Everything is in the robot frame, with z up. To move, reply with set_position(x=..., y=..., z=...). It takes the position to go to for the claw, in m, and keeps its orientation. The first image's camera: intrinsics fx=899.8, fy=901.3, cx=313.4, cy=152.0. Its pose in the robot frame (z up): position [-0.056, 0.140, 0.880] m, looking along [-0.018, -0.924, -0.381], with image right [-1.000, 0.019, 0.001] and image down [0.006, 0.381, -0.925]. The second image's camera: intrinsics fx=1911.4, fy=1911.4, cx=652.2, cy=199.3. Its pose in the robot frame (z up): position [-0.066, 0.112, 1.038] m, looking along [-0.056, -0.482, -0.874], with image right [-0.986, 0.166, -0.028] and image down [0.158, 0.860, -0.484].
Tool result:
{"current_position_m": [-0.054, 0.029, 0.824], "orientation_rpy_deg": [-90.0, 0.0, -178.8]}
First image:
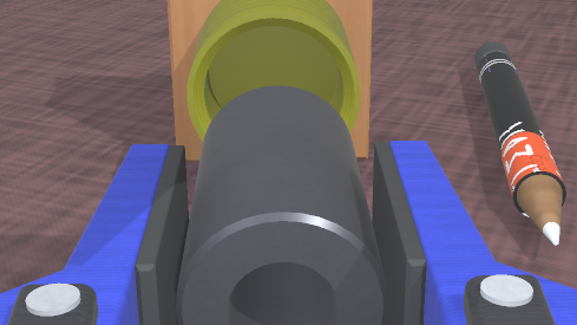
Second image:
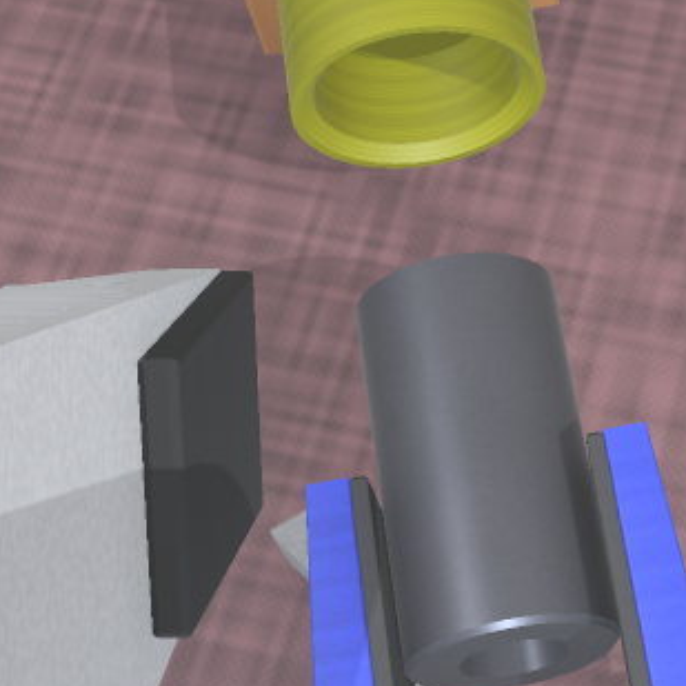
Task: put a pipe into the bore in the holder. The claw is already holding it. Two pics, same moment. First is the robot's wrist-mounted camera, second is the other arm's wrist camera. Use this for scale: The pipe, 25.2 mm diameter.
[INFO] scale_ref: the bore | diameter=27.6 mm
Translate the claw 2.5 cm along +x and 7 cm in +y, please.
set_position(x=-0.029, y=0.099, z=0.824)

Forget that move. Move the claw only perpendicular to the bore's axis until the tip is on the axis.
set_position(x=-0.053, y=0.029, z=0.824)

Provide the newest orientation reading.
[-90.0, 0.0, -178.8]
